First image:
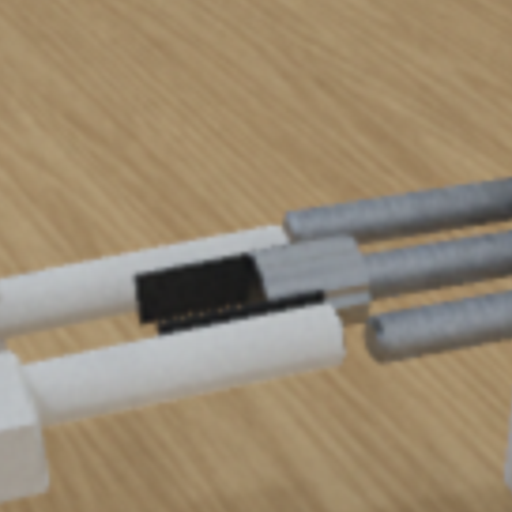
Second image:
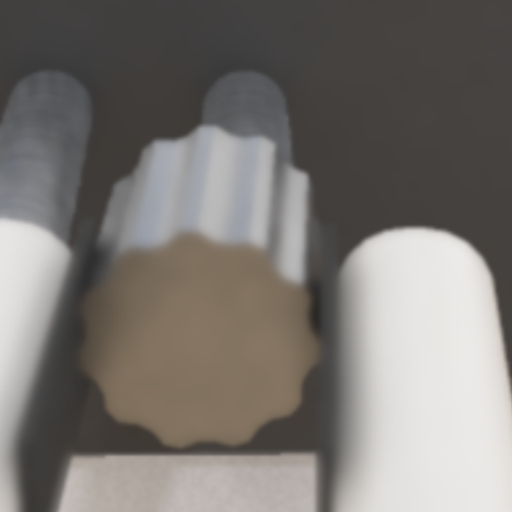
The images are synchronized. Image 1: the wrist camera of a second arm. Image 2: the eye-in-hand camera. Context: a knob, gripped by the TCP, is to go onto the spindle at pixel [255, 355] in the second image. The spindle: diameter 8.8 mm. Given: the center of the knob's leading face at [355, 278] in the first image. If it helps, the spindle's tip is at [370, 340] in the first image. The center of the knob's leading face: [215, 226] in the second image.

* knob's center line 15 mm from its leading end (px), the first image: [271, 295]
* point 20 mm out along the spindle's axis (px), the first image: [263, 361]
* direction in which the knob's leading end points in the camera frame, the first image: [0.97, -0.22, 0.10]
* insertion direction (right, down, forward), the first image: [0.96, -0.21, 0.19]
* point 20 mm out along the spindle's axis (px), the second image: [261, 487]
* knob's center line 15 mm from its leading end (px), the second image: [201, 323]
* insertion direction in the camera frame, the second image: [-0.04, -0.28, 0.96]
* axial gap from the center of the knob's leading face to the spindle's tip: 2.1 mm
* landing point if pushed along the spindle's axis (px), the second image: [215, 216]
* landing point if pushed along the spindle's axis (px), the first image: [366, 277]
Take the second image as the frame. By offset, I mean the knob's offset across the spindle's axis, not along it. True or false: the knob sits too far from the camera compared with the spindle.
False
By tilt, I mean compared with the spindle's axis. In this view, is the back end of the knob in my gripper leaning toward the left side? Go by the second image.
Yes
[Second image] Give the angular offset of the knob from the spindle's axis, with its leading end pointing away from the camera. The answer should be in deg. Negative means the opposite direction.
-3
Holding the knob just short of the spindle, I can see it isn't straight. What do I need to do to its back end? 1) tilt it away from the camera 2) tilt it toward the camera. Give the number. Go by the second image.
2
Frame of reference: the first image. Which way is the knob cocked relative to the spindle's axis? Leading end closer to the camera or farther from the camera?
closer
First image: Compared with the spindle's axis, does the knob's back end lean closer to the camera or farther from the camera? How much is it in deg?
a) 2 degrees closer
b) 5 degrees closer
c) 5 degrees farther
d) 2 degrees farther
c
